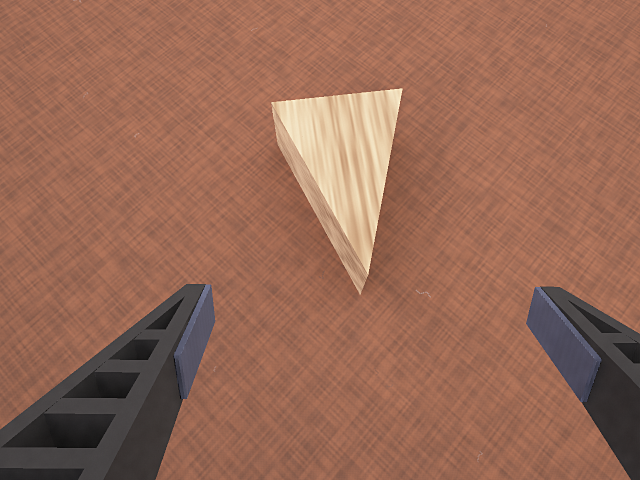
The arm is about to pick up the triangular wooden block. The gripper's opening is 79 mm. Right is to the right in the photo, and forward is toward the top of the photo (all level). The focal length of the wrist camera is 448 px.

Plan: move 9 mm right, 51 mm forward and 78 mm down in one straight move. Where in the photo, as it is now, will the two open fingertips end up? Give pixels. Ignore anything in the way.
[280, 228] and [454, 230]

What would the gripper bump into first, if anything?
Nothing
